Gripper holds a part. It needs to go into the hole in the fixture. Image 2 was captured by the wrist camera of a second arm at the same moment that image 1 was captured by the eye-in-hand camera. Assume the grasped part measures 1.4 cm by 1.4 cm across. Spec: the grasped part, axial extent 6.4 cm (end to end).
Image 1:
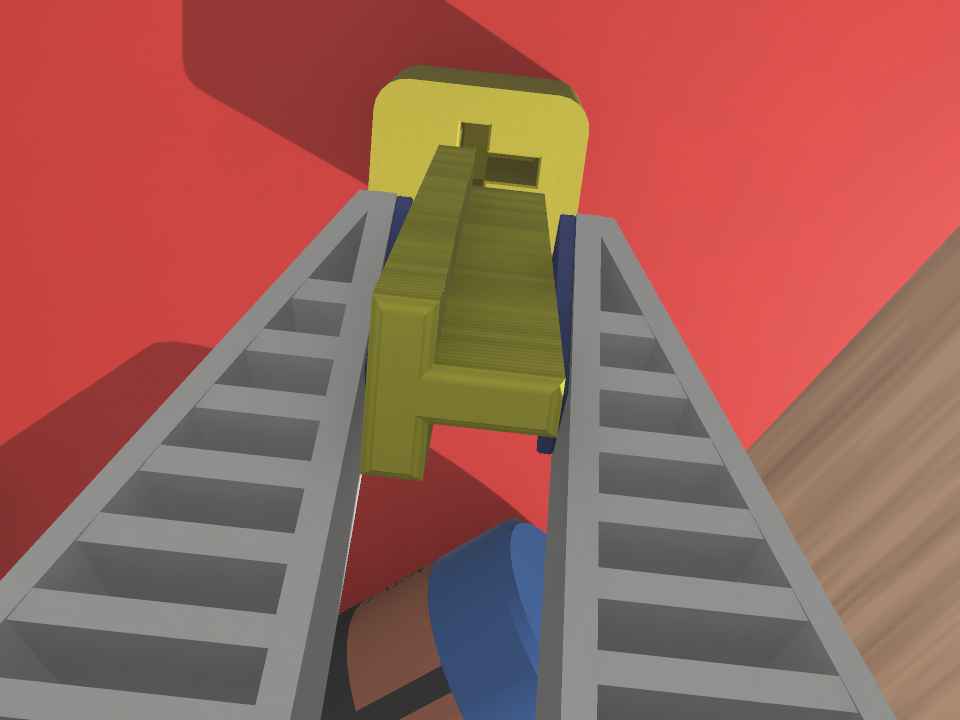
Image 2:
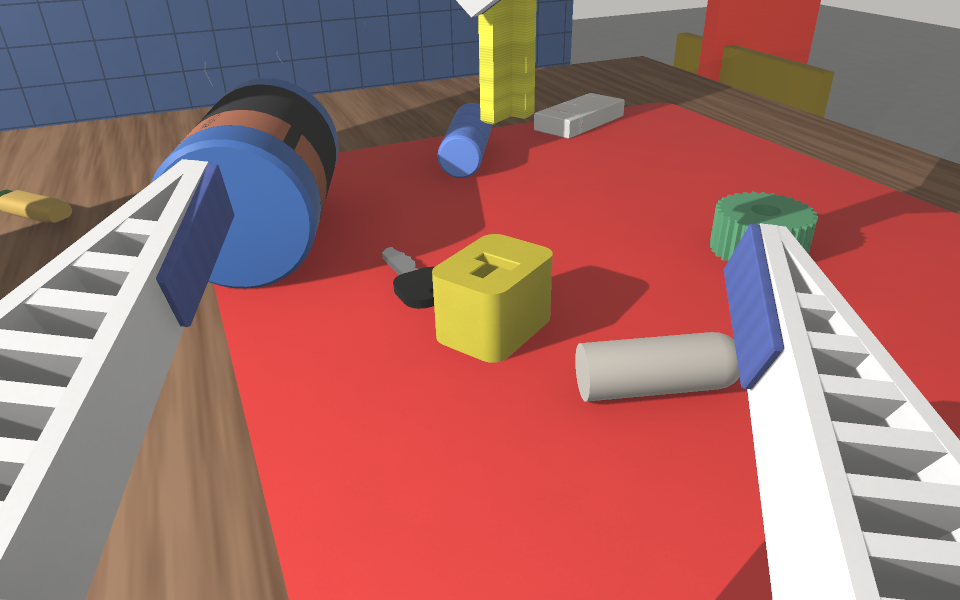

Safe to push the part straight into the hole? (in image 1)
No. Shift the part 5 mm toward the bottom of the picture. Then guide it straight in.
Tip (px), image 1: [488, 203]
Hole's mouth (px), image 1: [497, 168]
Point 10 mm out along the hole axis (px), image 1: [495, 179]
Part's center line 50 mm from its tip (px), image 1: [471, 334]
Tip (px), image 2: [500, 118]
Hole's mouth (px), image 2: [489, 266]
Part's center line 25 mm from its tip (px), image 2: [500, 27]
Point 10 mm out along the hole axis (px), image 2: [488, 239]
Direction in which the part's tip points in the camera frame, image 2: [0.02, 0.86, 0.52]
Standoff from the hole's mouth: 50 mm
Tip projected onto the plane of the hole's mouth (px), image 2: [501, 269]
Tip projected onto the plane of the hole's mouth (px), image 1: [496, 141]
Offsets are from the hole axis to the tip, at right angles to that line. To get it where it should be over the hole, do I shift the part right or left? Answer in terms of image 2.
left
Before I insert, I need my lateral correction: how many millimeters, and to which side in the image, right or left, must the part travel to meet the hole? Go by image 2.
4 mm, left
